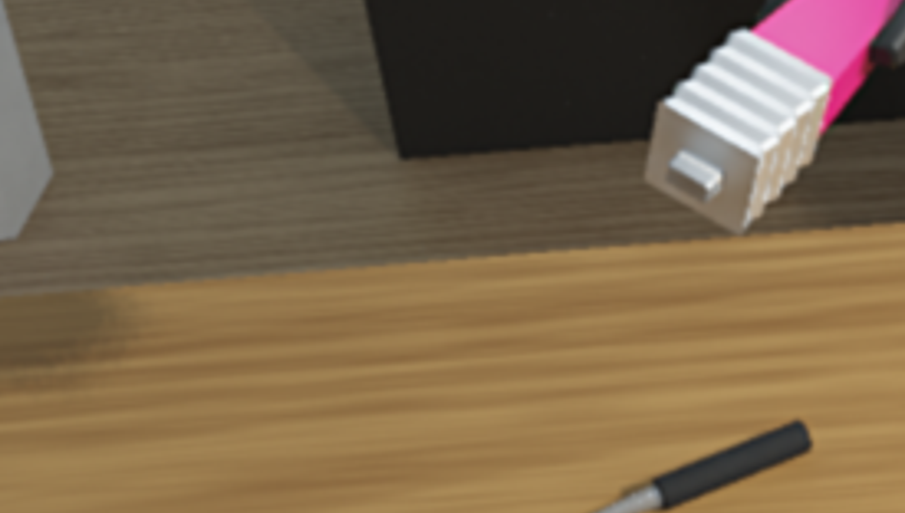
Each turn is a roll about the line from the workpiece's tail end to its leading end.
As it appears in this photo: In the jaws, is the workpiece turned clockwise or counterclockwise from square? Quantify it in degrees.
clockwise, 22 deg
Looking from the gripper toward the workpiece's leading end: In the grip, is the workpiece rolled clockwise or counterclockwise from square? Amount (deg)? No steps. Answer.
counterclockwise, 22 deg
